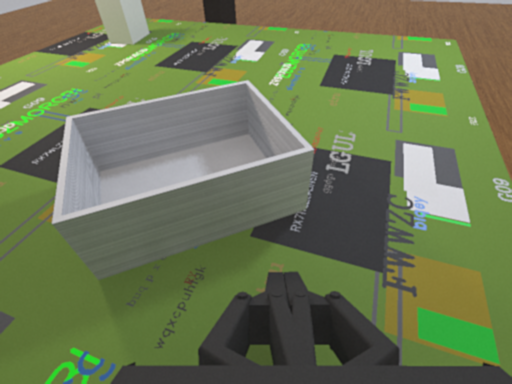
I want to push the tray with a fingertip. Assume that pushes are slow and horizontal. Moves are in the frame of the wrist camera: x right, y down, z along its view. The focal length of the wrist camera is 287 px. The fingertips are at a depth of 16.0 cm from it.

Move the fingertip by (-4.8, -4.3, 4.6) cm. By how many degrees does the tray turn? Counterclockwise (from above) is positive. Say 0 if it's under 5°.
0

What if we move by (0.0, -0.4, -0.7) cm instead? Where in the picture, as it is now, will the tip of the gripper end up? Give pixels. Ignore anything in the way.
(284, 284)

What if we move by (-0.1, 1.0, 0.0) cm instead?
(280, 304)
